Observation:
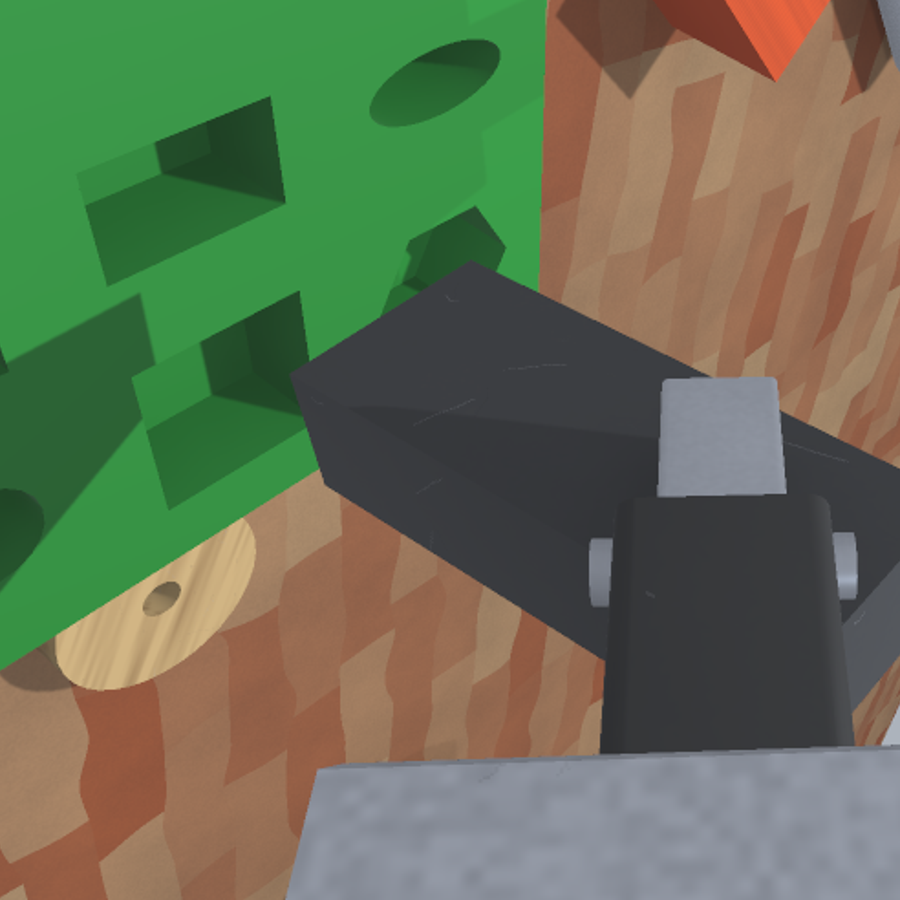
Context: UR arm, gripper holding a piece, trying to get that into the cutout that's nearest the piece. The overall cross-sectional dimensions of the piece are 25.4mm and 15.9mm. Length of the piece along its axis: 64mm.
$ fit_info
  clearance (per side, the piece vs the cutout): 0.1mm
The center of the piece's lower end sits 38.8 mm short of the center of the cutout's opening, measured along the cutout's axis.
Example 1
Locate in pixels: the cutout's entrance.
[190, 189]
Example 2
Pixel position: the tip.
[399, 370]
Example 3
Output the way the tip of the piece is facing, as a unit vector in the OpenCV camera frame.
[-0.81, -0.41, 0.41]
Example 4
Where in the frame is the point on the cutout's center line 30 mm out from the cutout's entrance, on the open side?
[359, 308]
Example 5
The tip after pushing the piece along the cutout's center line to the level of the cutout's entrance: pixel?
[177, 212]
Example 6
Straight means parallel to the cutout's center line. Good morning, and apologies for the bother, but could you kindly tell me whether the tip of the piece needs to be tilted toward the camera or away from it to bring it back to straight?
Toward
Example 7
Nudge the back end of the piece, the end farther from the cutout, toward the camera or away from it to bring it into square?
Away from it
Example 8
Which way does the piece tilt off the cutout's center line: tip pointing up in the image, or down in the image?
down
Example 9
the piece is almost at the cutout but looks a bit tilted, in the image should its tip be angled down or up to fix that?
its tip should be angled up.
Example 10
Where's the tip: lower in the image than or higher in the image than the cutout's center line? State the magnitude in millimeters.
lower, 3.1 mm
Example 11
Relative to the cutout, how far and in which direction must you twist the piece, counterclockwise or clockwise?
Twist it 3° clockwise.
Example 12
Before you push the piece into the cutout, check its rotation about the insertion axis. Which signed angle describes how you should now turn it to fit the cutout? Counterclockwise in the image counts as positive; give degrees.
-3°
